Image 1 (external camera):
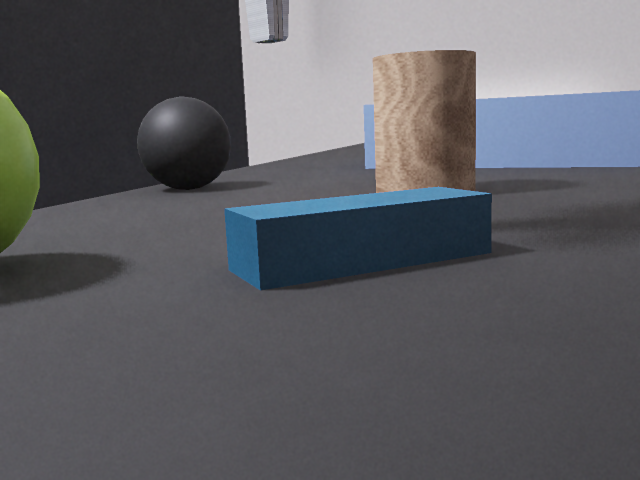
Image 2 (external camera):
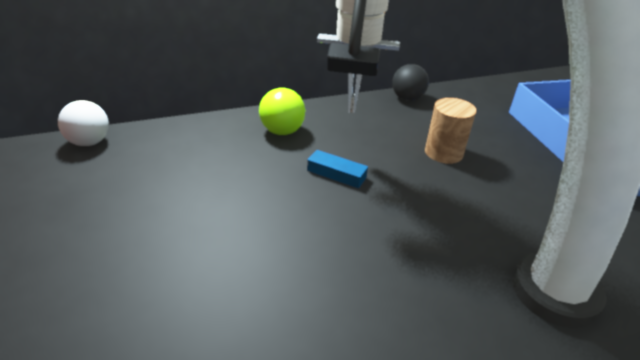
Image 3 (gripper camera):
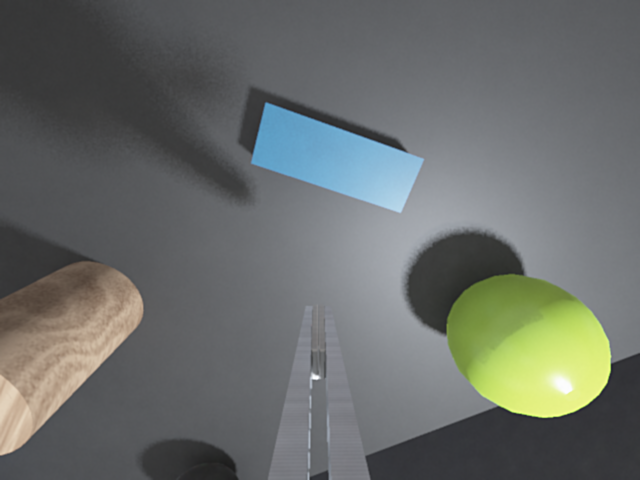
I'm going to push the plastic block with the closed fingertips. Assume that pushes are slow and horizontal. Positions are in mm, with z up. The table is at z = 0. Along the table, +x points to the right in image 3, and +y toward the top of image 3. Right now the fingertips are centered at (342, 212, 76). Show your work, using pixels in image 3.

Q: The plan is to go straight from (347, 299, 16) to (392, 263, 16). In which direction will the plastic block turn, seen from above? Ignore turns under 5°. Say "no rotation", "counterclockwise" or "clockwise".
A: Center of mass: (336, 159)
Path: (328, 87) to (413, 165)
Looking along the push, its line passes 23 mm left of the center of mass.
Pushing on the left turns it clockwise.
Answer: clockwise
